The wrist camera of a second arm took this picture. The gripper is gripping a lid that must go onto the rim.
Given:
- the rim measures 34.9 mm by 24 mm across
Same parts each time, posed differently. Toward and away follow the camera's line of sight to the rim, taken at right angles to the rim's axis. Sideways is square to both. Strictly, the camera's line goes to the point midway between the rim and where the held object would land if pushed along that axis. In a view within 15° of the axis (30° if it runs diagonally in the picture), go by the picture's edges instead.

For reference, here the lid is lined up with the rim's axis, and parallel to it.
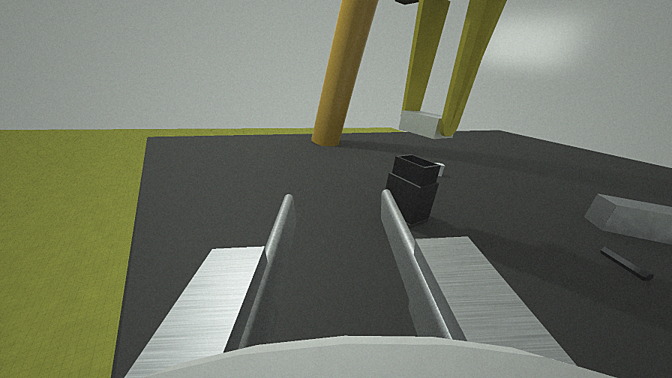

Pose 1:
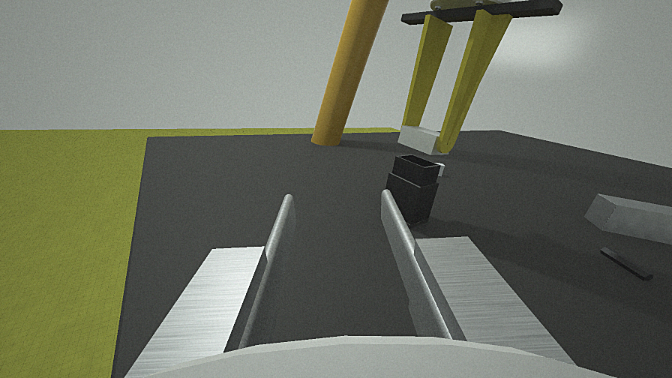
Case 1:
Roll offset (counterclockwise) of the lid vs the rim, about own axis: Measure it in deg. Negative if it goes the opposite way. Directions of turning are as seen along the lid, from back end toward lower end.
0
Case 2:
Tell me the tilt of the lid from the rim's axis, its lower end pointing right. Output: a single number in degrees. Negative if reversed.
-3
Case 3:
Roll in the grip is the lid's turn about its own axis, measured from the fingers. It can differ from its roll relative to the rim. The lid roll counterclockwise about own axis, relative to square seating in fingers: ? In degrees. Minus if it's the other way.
0
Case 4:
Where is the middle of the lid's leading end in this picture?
(422, 148)
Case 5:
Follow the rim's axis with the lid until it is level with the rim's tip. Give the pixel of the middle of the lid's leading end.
(419, 159)

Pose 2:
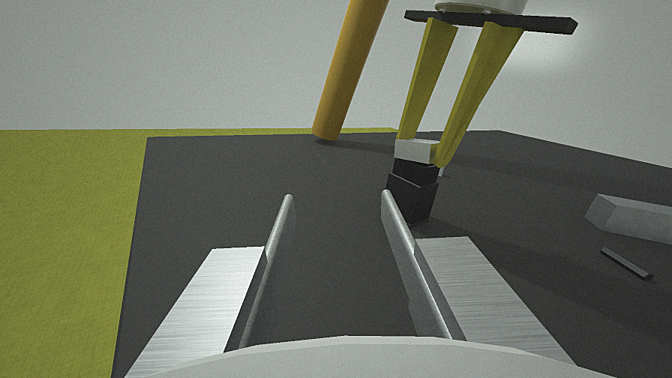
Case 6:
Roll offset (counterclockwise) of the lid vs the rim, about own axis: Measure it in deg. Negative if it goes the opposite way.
-1
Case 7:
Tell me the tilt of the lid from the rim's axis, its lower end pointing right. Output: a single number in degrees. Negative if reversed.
+8
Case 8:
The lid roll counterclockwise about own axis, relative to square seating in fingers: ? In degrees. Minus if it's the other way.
0
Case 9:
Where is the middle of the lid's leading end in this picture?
(420, 159)
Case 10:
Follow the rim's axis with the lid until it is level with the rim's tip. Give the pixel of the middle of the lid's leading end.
(419, 162)

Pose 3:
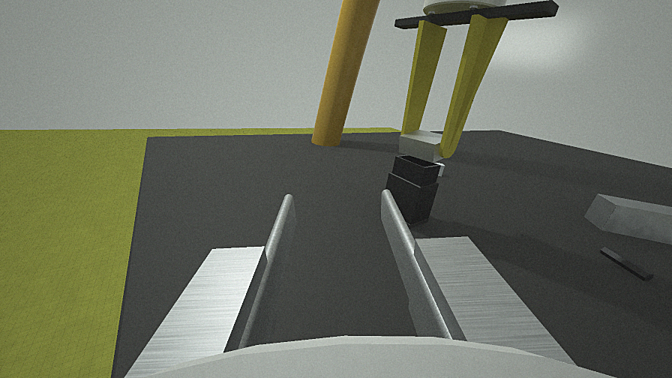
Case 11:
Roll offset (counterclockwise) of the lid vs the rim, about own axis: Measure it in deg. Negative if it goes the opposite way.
+1
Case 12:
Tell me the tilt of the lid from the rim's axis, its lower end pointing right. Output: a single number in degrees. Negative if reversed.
+8
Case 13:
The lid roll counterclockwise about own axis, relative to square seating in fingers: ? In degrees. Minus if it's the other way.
0
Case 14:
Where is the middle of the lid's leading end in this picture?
(424, 153)
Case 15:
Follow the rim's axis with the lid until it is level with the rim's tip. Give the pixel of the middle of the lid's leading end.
(422, 160)

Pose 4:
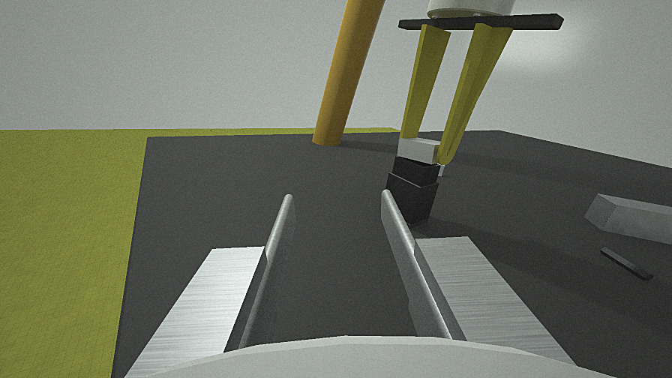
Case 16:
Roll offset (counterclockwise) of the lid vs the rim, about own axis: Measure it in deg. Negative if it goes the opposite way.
0
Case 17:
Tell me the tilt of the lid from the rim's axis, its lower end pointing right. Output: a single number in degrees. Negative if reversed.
+5
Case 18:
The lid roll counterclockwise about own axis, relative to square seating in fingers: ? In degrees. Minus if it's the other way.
0
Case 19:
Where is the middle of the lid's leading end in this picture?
(422, 158)
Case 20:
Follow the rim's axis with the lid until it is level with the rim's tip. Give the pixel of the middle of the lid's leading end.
(421, 161)

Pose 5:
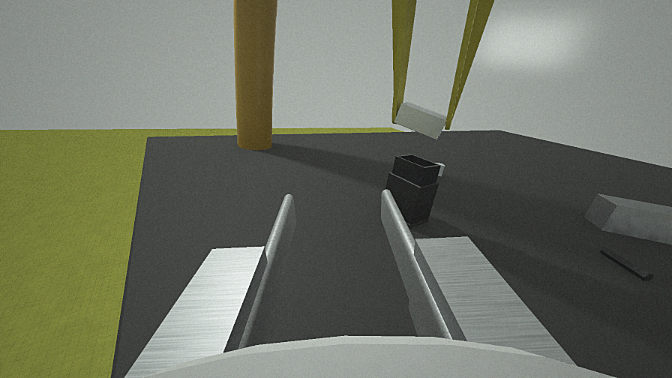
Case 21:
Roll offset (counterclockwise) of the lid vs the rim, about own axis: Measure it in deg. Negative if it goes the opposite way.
+29
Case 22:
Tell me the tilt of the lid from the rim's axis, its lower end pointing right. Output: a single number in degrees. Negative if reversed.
-11
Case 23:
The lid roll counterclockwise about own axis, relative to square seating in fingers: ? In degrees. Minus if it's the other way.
0
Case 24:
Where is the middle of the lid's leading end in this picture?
(417, 128)
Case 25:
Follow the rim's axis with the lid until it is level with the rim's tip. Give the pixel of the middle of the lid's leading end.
(409, 160)

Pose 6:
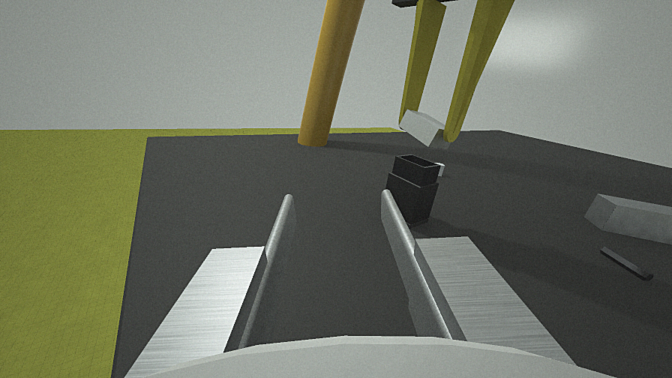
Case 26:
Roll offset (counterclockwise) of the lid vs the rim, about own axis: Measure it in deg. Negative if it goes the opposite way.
-3
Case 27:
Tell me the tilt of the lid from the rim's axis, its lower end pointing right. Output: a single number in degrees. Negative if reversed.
-15
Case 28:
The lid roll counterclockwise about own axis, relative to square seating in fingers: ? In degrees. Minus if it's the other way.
-7
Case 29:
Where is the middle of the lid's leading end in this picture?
(422, 137)
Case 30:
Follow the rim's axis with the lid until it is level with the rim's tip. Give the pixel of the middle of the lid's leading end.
(416, 160)

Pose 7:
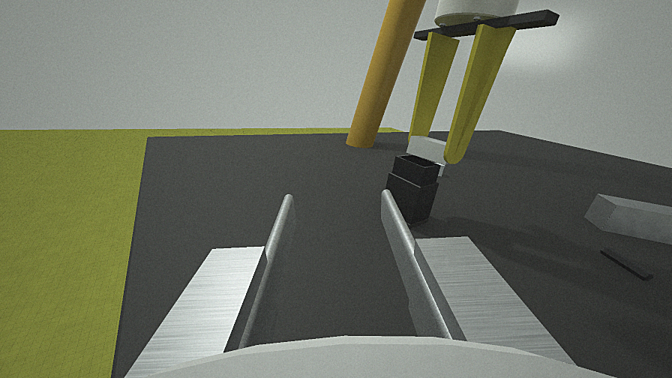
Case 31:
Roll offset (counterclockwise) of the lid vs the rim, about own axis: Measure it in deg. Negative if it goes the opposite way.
+14
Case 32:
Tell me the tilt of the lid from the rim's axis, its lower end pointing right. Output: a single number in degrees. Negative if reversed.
-3
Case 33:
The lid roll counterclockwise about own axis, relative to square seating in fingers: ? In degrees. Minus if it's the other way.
+25
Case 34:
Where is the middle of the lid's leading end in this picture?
(430, 157)
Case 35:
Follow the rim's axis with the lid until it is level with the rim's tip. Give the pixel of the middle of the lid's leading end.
(429, 159)
